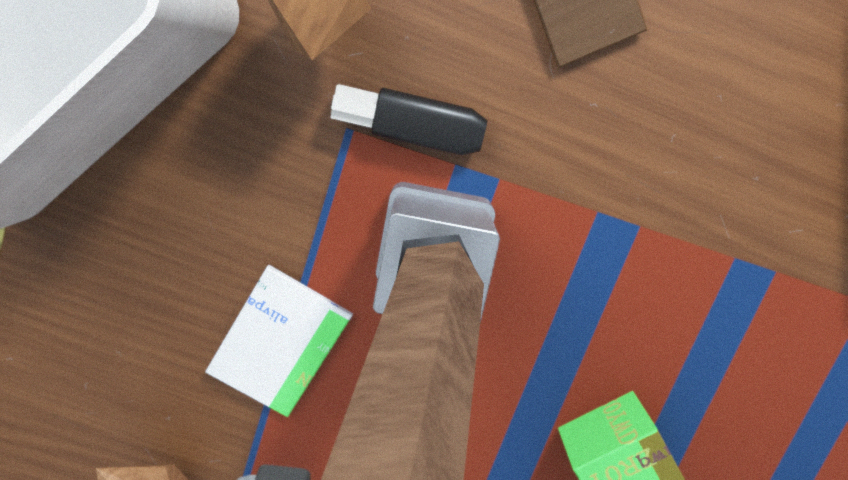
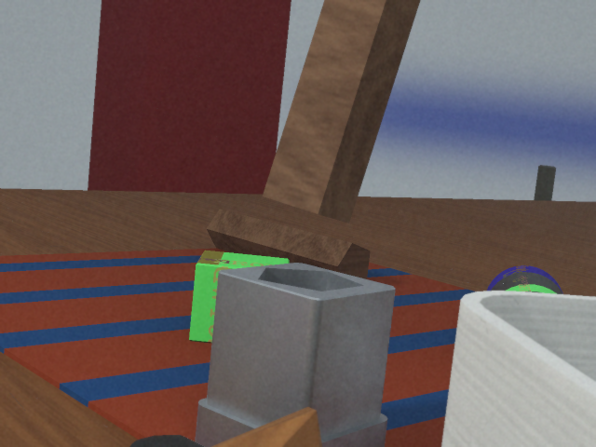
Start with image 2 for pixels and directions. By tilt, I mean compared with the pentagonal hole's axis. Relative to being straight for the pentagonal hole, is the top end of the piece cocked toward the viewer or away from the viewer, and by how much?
Away from the viewer, 5.9°
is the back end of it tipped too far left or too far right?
right
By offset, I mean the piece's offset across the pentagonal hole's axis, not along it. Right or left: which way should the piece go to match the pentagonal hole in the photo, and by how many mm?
Right, 3.4 mm
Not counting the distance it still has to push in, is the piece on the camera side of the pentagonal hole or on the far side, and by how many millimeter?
On the camera side, 3.9 mm.
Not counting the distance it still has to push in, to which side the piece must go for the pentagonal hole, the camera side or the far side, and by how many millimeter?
To the far side, 3.9 mm.
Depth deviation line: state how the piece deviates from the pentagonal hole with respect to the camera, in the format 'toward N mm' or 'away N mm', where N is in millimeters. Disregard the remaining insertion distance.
toward 3.9 mm
